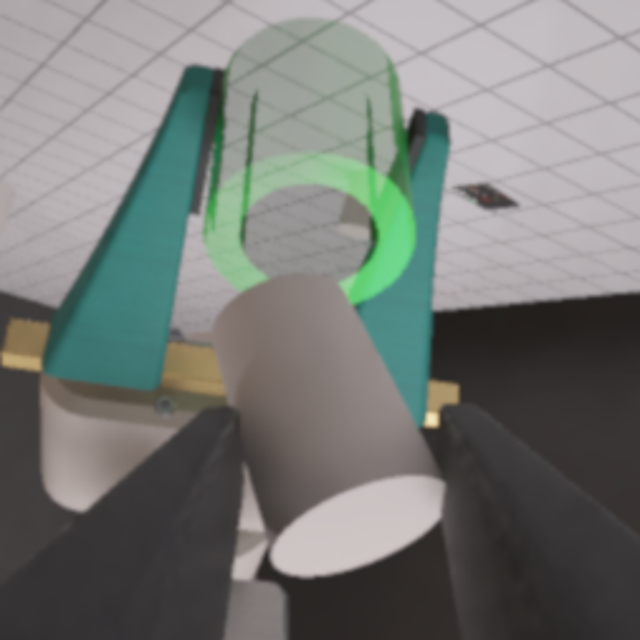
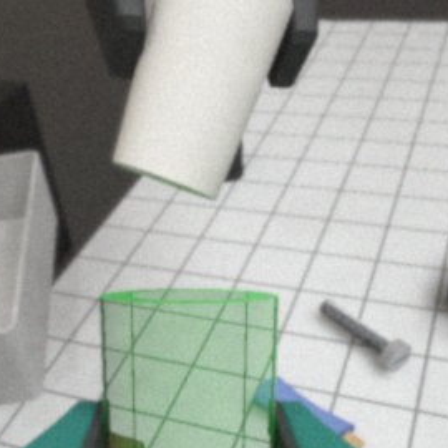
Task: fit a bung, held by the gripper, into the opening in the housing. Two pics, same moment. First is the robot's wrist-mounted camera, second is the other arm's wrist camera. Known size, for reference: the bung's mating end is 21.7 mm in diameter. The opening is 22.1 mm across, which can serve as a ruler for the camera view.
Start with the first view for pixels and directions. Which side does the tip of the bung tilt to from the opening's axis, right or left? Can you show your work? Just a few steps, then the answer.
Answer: Tip at (280,321)
30 mm back along its center line: (353,504)
If it were straight, that would be at (272,504)
The difference has a component of 80.9 px right
At about 8.23 px/mm, that's 80.9 / 8.23 = 9.8 mm
Its rear end leans asin(9.8 / 30) = 19° that way, so its tip points left
Answer: Left

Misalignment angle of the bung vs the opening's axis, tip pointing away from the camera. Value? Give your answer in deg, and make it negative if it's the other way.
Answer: -5

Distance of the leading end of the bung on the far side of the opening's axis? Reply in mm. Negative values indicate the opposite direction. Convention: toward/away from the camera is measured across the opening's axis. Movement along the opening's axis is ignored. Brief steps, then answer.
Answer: The first view: tip at (280,321), opening at (309,238)
The second view: tip at (165,181), opening at (189,295)
Let g be the gap along the axis, d the offset away from the first view's camera, and s the offset to the right in the first view
s ≈ -4.0 mm
In the first view it looks 11.8 mm out along the axis: 0.67 g + 0.74 d + 0.01 s = 11.8
In the second view it looks 20.6 mm out along the axis: 1.0 g - 0.08 d + 0.02 s = 20.6
Solving: g = 20.5 mm, d = -2.5 mm
Answer: -2.5
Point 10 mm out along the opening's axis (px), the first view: (308,282)
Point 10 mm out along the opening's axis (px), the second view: (189,240)
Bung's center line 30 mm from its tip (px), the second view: (222,7)
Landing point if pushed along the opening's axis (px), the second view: (166,294)
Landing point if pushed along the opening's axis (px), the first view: (284,224)
